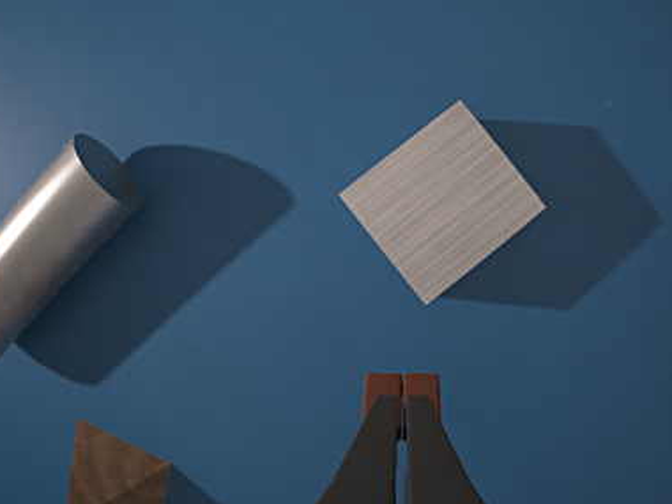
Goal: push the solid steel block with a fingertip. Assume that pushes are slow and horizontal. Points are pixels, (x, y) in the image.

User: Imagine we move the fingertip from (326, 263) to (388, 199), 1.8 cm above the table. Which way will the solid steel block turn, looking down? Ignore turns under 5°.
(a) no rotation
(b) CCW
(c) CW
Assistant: c
